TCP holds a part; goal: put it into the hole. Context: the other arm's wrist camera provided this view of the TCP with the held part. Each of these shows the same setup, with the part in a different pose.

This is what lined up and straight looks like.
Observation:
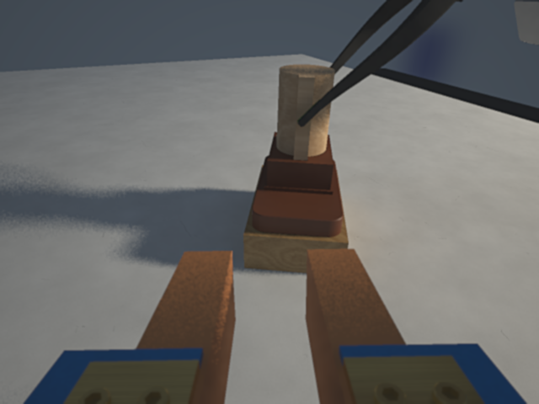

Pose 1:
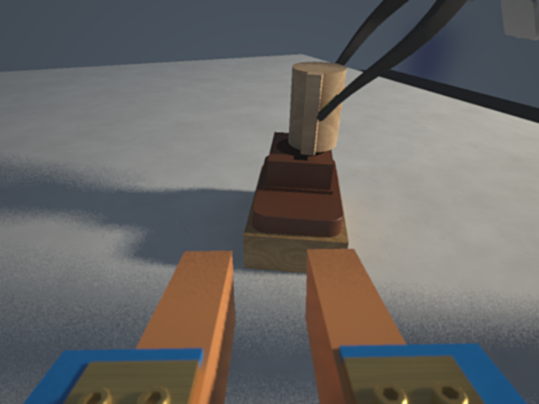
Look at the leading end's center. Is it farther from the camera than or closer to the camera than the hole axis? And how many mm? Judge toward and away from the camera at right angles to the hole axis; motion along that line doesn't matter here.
10.7 mm farther
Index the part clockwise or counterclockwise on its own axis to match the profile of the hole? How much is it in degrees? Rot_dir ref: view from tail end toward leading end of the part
8.9° counterclockwise
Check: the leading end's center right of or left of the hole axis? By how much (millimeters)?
9.2 mm right
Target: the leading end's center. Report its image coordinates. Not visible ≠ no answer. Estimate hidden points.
(312, 141)

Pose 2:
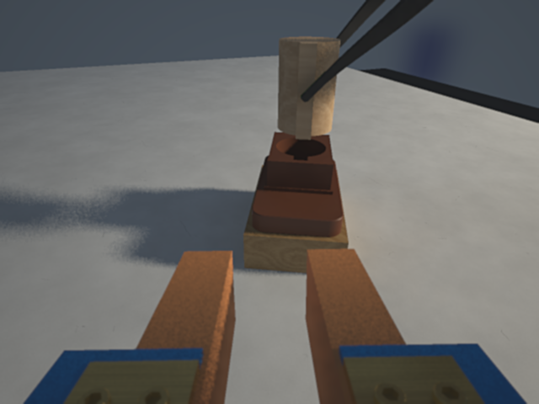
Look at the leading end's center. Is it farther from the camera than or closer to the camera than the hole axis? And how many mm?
14.1 mm closer
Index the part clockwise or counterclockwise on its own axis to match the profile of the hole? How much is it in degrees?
1.5° counterclockwise
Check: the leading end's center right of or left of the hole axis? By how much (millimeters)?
1.4 mm right
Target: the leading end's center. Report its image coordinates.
(304, 127)

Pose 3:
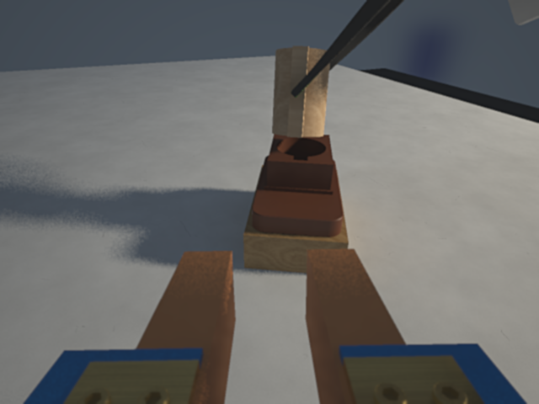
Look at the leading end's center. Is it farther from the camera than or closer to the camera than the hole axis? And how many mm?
5.4 mm closer
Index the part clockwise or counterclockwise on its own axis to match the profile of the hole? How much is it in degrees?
4.2° counterclockwise
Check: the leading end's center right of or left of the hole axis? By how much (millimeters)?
3.7 mm left
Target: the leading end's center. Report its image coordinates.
(297, 134)

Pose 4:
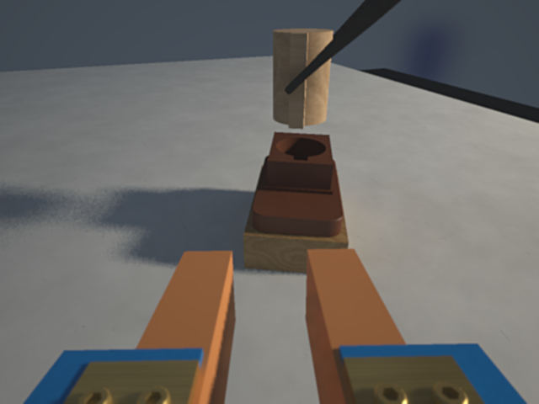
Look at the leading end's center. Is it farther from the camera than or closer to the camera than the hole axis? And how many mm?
6.0 mm closer
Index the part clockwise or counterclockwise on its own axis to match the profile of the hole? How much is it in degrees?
4.3° counterclockwise
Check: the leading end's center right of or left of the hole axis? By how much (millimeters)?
3.1 mm left
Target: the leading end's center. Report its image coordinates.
(299, 117)

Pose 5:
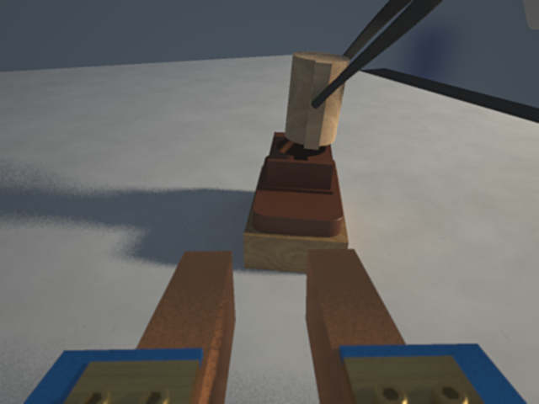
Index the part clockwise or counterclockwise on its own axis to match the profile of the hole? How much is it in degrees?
2.2° clockwise
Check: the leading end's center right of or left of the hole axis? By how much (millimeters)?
6.4 mm right
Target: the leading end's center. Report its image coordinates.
(309, 136)

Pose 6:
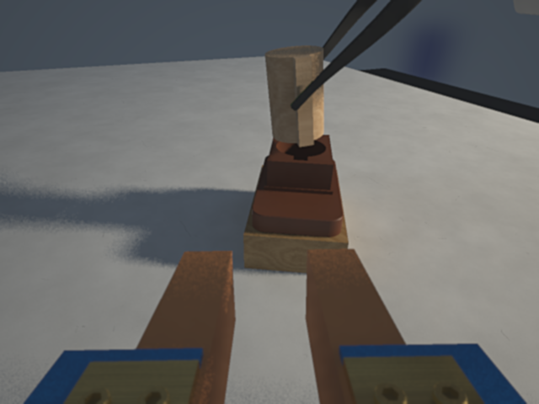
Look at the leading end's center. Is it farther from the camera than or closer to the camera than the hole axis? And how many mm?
4.5 mm closer
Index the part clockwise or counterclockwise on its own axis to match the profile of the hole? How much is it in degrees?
15.2° clockwise
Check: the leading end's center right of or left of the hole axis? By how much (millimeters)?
3.5 mm left
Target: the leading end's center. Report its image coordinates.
(297, 132)

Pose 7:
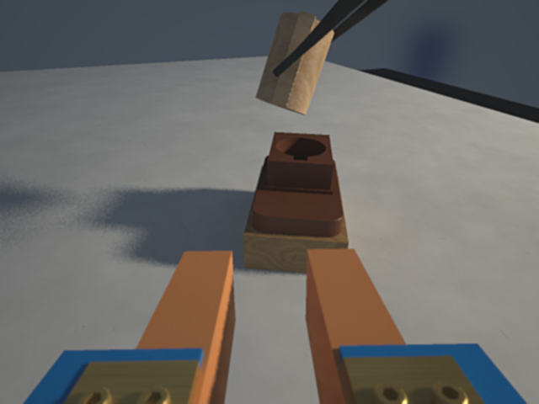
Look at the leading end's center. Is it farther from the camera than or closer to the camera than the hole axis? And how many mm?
2.6 mm closer
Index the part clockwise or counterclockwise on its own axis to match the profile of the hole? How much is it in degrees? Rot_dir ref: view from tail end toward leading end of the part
2.4° counterclockwise
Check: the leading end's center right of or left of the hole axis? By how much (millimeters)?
18.6 mm left
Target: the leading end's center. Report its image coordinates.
(280, 106)
